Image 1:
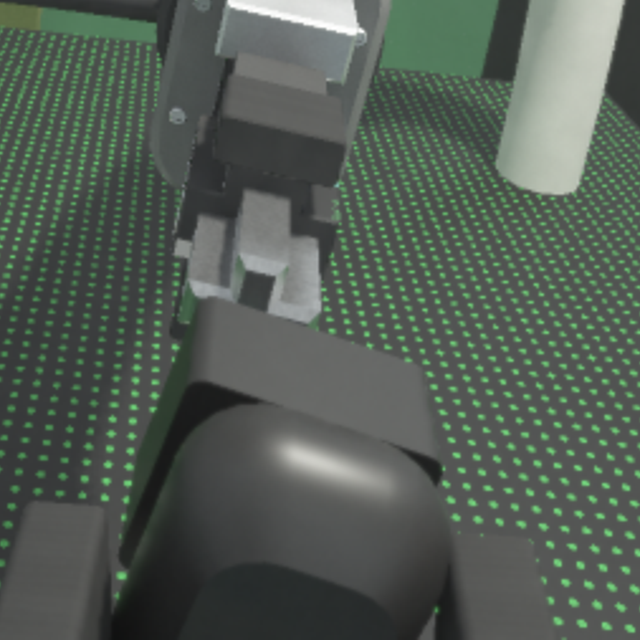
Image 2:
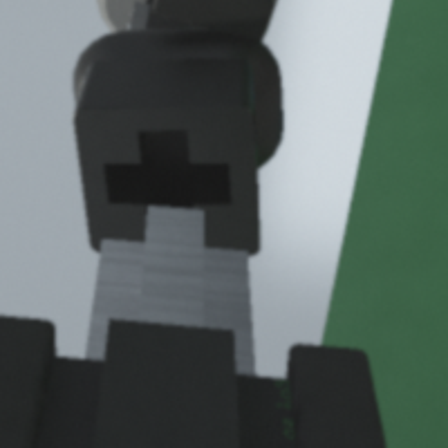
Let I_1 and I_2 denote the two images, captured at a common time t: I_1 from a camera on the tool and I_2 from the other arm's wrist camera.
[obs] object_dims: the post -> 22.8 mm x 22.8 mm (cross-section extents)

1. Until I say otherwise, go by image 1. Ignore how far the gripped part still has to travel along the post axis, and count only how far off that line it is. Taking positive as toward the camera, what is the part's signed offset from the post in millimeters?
+0.8 mm

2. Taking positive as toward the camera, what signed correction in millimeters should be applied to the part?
-0.8 mm

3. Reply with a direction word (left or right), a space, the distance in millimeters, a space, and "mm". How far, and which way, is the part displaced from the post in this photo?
right 4.8 mm

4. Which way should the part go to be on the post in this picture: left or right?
left

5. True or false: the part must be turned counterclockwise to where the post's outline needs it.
True

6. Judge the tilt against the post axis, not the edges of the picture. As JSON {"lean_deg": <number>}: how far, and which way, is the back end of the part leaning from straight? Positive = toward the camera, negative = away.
{"lean_deg": -2}

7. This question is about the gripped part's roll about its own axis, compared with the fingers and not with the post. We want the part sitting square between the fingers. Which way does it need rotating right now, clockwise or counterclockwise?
It needs rotating counterclockwise, by 19°.
